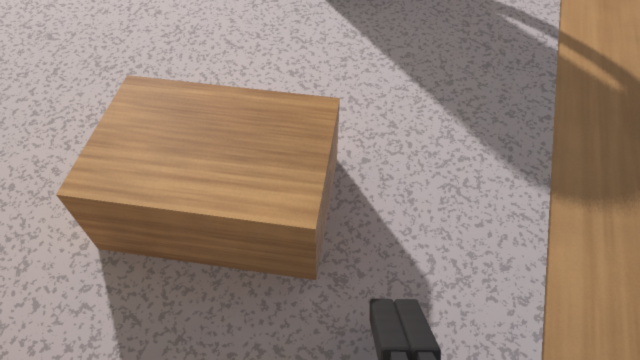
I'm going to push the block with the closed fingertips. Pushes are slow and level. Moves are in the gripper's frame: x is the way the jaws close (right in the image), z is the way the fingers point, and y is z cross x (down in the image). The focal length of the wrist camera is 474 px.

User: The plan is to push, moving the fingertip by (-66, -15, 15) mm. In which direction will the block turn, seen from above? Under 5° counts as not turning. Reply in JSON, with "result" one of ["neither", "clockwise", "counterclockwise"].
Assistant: {"result": "neither"}

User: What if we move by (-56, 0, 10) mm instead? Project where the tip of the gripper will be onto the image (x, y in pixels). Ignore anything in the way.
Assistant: (233, 296)
